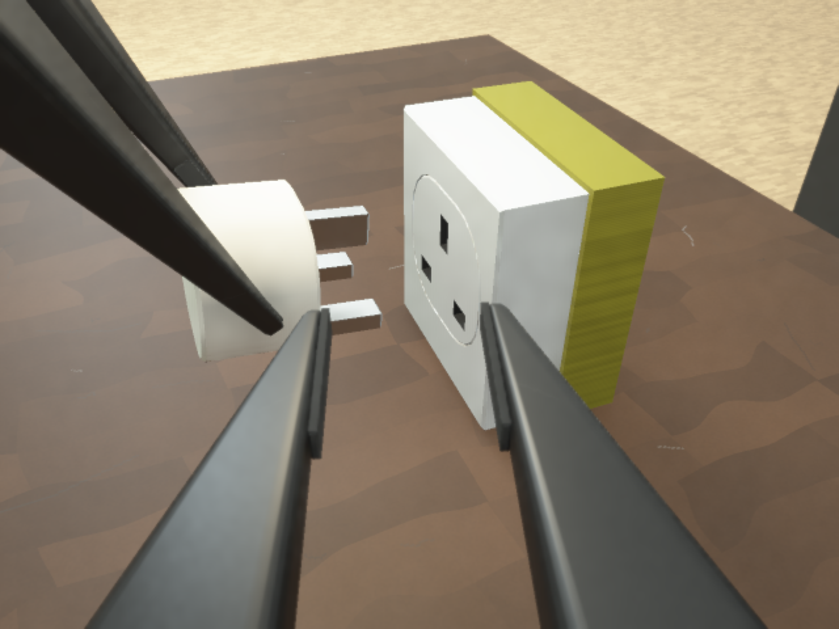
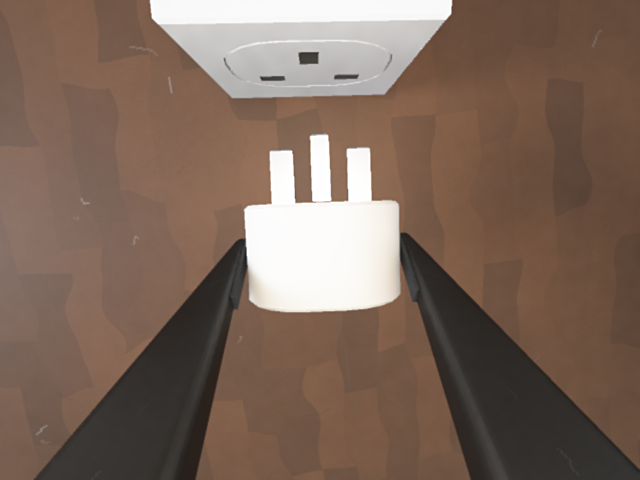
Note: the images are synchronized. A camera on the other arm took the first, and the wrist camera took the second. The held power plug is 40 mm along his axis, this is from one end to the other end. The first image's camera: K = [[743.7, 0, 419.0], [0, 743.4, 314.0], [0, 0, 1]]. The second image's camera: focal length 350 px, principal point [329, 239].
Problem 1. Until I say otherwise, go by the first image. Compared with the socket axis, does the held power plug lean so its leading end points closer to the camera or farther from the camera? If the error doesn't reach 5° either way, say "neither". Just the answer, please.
neither
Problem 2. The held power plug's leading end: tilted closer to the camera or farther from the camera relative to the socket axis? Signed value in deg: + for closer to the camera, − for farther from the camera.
-3
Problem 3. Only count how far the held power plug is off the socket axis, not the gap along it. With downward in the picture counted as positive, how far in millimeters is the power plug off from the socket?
-5.3 mm
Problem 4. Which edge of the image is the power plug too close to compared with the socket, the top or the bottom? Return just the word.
top
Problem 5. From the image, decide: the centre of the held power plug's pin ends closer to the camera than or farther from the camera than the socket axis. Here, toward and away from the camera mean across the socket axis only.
closer
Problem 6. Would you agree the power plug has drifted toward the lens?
Yes
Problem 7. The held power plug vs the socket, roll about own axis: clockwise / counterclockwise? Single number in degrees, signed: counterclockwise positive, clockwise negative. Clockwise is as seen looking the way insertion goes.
1
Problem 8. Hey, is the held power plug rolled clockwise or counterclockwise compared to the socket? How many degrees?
counterclockwise, 1°
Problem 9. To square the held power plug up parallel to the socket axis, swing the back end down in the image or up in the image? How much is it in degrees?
down, 4°
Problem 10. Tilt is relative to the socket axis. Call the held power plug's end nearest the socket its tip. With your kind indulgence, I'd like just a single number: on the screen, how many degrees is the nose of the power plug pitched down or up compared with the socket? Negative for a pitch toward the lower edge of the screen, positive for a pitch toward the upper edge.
-4°
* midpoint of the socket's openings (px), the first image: [443, 260]
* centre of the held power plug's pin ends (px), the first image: [365, 253]
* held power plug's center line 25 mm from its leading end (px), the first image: [258, 266]
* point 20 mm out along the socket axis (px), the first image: [367, 275]
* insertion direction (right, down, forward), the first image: [0.93, -0.21, 0.29]
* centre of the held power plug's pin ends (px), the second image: [319, 143]
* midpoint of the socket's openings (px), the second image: [309, 67]
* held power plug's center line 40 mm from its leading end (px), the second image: [325, 293]
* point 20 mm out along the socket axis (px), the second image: [312, 143]
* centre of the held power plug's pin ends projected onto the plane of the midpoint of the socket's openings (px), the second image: [316, 57]
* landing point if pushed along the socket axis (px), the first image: [447, 237]
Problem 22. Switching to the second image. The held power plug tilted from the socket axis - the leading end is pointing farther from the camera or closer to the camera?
farther
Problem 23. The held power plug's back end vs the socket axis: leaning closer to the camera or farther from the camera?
closer
